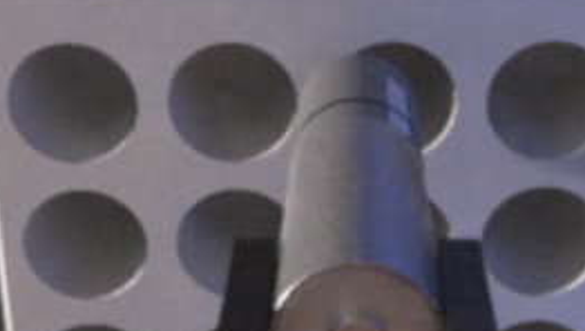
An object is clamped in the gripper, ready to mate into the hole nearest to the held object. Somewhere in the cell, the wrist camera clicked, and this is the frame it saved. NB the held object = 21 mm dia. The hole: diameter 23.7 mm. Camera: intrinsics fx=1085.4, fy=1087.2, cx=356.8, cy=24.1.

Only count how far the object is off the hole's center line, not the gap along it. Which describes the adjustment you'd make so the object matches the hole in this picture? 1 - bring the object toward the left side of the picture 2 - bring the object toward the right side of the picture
2

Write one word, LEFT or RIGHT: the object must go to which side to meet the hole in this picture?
RIGHT
